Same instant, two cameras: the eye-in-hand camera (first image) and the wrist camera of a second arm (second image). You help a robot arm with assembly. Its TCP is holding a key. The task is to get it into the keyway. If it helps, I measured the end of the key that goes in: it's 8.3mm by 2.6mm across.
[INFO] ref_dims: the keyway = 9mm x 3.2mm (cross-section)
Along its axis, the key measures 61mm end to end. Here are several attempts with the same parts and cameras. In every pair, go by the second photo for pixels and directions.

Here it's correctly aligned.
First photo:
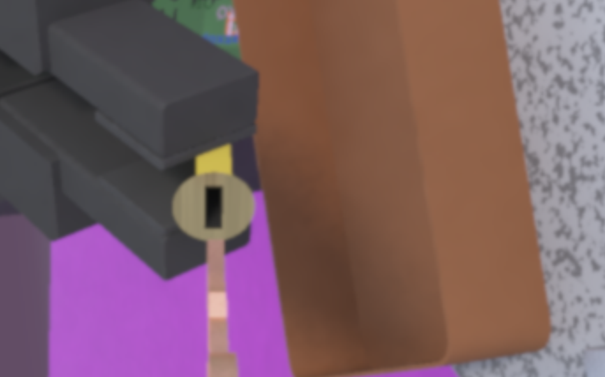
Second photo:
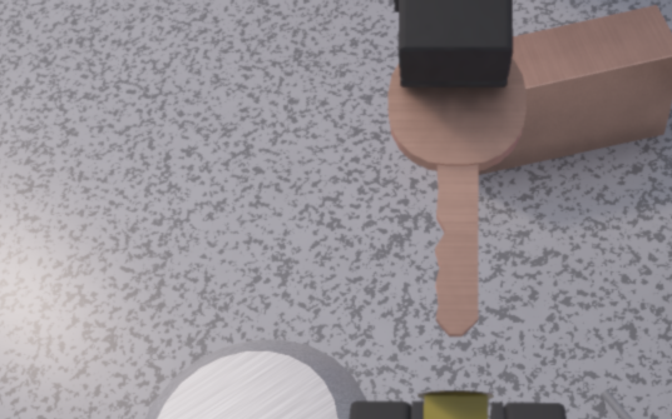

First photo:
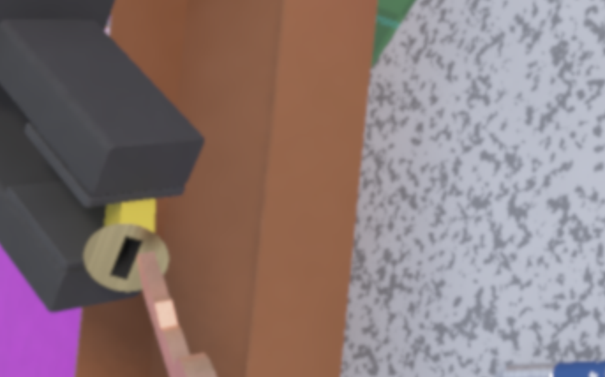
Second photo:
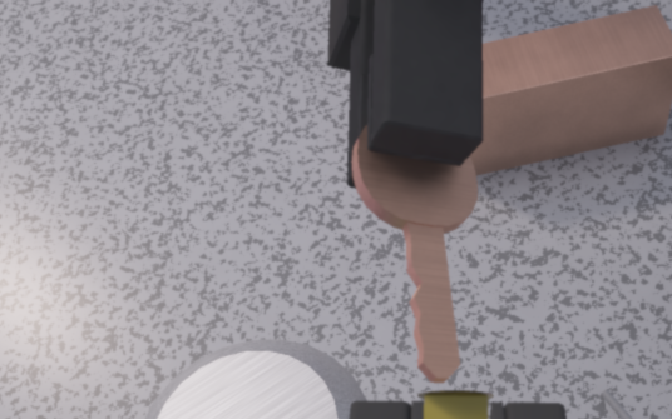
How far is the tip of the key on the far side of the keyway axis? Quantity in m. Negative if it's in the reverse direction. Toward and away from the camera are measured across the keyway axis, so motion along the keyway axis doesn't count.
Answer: 0.0025
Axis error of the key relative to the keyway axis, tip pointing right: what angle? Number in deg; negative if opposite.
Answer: 7
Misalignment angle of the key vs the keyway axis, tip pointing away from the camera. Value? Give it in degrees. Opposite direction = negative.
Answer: -11
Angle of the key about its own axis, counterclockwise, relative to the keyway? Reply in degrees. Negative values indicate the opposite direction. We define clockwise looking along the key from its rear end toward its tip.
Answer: 24

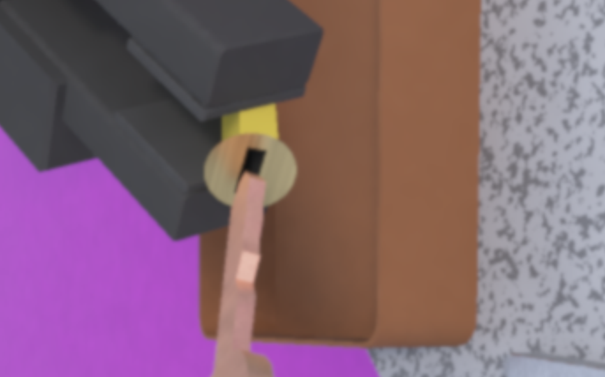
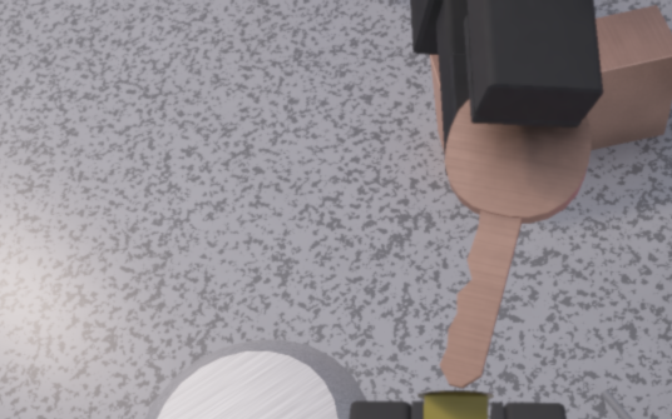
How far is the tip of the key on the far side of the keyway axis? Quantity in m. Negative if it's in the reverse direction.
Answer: 0.0000
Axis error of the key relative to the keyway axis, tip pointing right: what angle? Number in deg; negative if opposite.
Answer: -14
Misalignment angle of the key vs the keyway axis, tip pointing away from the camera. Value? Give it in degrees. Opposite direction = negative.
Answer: 2
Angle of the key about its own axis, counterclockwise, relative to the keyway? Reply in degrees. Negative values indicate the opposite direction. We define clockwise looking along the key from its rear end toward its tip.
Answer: -8

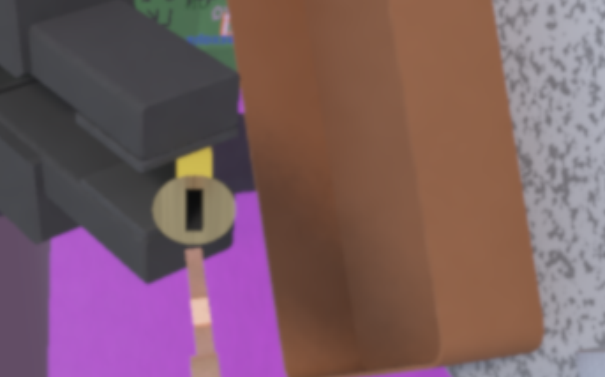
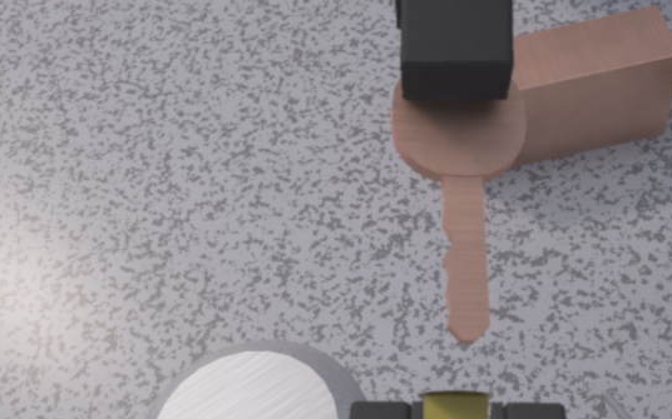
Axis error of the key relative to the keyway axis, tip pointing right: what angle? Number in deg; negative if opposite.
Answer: 2
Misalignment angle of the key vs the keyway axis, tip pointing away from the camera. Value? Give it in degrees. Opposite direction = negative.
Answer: -3
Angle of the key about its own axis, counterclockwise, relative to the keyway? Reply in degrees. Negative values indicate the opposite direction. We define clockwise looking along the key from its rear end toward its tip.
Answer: 8

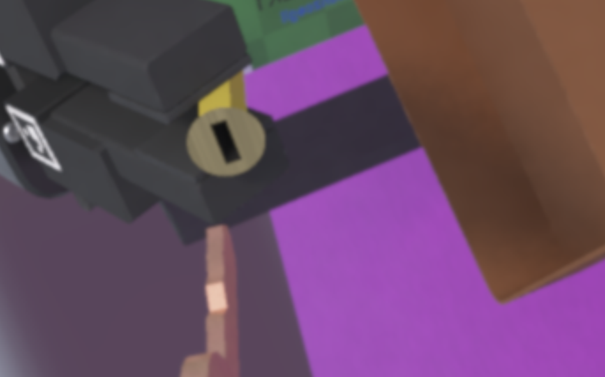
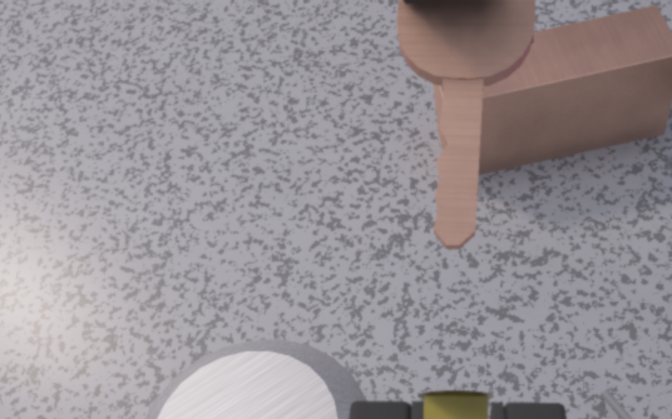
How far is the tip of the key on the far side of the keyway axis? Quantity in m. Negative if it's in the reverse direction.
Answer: -0.0015
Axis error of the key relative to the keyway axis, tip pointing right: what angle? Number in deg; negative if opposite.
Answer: -3
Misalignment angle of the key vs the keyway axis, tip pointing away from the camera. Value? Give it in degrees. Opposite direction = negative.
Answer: 2
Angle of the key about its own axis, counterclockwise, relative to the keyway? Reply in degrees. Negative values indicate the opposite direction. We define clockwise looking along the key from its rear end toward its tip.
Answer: -3
